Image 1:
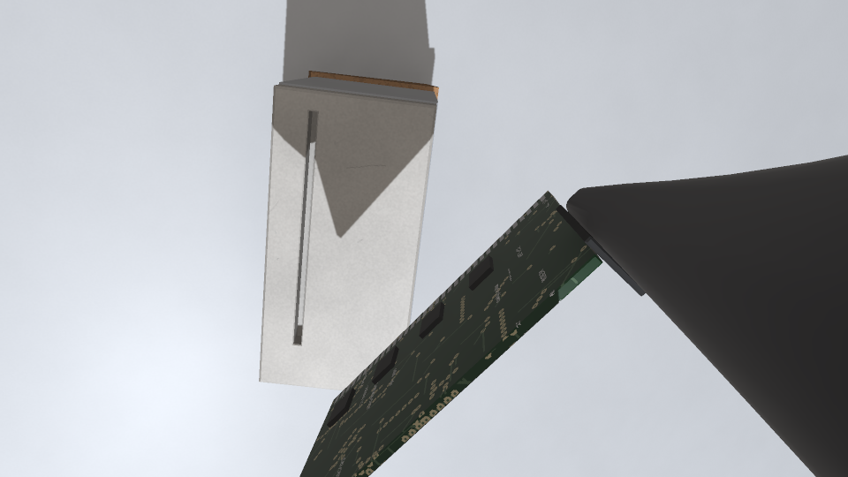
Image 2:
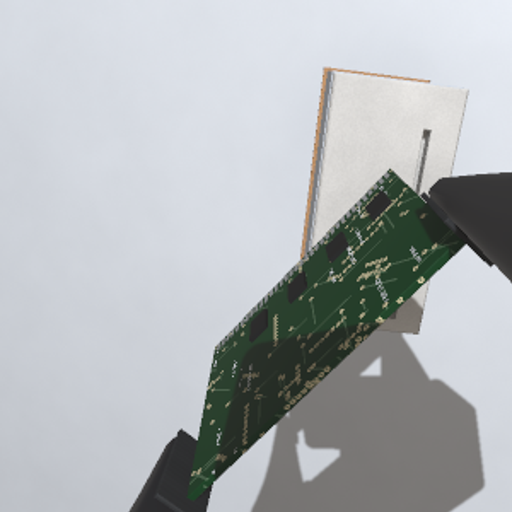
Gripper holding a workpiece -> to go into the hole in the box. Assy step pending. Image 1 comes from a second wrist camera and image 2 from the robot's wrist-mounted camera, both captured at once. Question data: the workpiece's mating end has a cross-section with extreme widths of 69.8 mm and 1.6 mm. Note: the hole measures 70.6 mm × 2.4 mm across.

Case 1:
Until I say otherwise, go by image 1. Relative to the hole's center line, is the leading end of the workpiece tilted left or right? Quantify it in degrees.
5° right

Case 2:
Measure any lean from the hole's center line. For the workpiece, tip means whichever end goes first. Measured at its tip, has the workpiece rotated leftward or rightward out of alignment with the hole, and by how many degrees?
Rightward, 5°

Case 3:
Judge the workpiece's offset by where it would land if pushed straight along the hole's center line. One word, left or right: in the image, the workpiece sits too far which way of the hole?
right

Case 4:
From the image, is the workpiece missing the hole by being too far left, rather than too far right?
No

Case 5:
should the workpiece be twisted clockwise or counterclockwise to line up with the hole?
counterclockwise

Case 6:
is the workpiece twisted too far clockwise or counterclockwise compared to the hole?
clockwise
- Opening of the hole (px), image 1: (304, 234)
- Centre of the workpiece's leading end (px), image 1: (437, 303)
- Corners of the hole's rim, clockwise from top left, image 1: (308, 113), (317, 114), (301, 343), (293, 342)
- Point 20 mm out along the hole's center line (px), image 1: (290, 256)
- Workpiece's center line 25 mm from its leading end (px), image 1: (429, 350)
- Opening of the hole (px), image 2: (408, 230)
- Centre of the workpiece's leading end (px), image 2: (300, 263)
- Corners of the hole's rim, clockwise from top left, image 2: (423, 131), (430, 132), (395, 318), (389, 317)
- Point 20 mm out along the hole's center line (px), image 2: (420, 249)
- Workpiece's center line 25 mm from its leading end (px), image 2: (306, 308)
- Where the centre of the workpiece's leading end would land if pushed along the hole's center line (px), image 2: (303, 219)
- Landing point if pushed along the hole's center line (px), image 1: (433, 247)

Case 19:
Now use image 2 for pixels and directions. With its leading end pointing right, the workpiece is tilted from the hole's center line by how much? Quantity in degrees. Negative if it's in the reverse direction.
-4

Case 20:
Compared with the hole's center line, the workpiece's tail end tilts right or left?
Right
